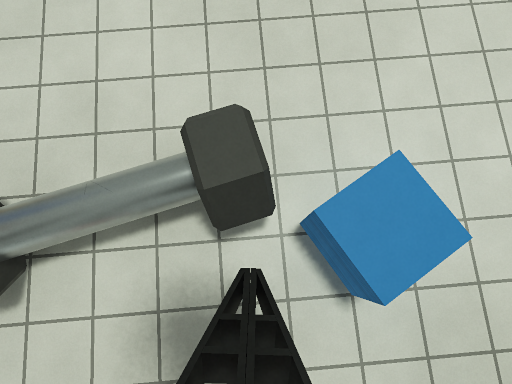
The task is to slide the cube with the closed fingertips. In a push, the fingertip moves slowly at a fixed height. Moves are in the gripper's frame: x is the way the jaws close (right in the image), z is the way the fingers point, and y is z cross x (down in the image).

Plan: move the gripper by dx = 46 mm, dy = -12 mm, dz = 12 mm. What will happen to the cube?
It slides along with almost no turn.
